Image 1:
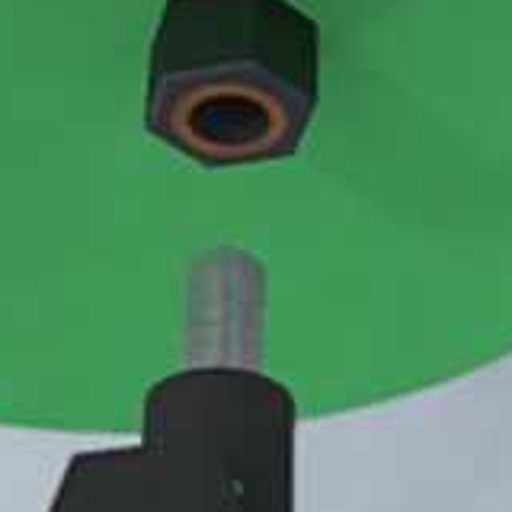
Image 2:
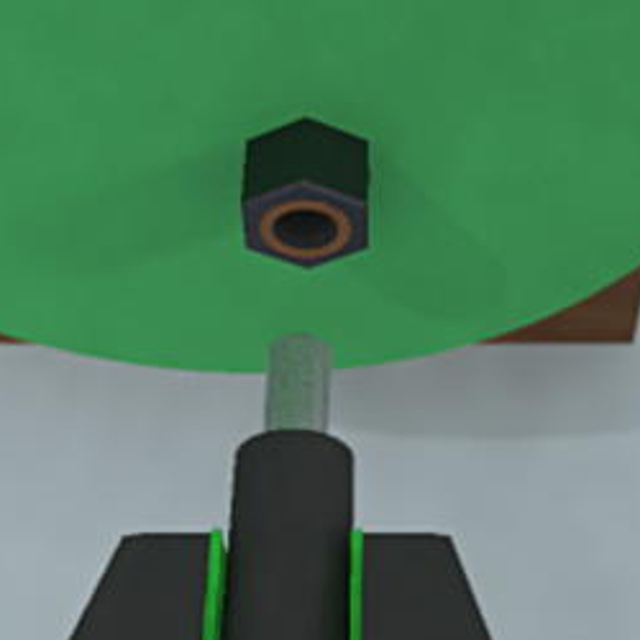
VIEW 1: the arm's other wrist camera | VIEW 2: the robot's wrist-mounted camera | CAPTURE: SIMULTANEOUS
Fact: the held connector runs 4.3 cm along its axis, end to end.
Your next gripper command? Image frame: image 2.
It's lined up and straight, so slide it straight in.
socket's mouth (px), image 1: (229, 120)
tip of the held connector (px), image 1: (226, 262)
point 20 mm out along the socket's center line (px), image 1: (219, 359)
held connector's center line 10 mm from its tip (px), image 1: (220, 392)
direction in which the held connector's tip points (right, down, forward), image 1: [0.00, -0.73, 0.68]
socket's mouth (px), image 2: (305, 229)
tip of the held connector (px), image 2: (300, 344)
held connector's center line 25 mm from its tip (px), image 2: (286, 628)
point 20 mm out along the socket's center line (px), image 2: (296, 420)
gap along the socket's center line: 12 mm
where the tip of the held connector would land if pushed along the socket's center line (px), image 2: (305, 230)
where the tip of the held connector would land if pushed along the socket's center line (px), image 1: (232, 119)
